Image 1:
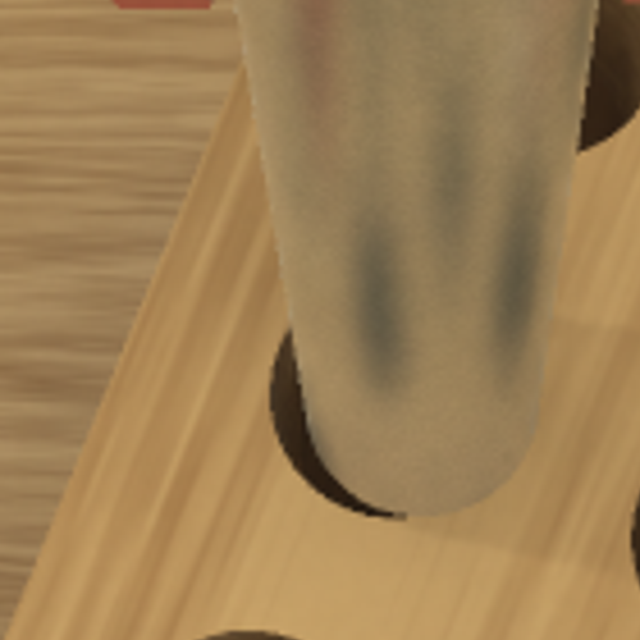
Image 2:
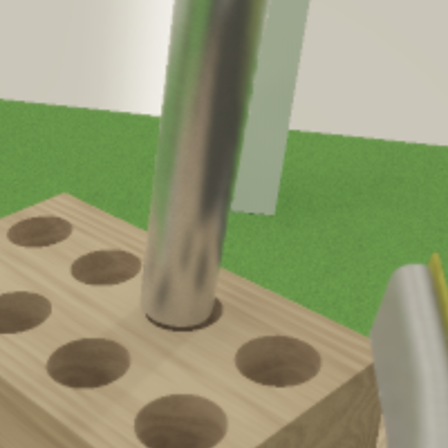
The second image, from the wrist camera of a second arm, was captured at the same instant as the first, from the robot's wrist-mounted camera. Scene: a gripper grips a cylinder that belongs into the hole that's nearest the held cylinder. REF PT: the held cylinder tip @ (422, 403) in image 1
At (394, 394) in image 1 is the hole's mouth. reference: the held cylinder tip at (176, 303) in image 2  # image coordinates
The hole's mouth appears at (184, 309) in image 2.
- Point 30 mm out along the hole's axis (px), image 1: (386, 350)
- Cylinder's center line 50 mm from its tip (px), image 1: (419, 200)
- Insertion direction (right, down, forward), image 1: [0.02, 0.04, 1.00]
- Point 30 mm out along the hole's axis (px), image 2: (180, 208)
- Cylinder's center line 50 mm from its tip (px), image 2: (202, 129)
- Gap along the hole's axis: 3.0 mm
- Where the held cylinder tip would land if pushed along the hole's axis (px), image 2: (176, 313)
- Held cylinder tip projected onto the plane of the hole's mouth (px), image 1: (422, 407)
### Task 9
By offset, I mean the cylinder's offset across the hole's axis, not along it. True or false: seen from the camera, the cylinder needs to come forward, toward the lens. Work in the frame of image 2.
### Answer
False
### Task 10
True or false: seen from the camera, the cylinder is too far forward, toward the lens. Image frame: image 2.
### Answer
True
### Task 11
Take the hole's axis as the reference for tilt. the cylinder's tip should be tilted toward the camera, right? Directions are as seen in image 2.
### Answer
yes
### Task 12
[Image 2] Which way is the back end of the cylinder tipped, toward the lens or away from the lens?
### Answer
Toward the lens
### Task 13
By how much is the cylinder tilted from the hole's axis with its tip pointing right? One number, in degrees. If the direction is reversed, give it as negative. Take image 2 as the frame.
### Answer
-8
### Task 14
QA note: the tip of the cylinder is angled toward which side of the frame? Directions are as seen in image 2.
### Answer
Left
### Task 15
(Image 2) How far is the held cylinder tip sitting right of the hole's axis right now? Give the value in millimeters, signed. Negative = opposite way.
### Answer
-2.0
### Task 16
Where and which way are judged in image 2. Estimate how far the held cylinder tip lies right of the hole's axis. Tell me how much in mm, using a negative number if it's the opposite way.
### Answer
-2.0
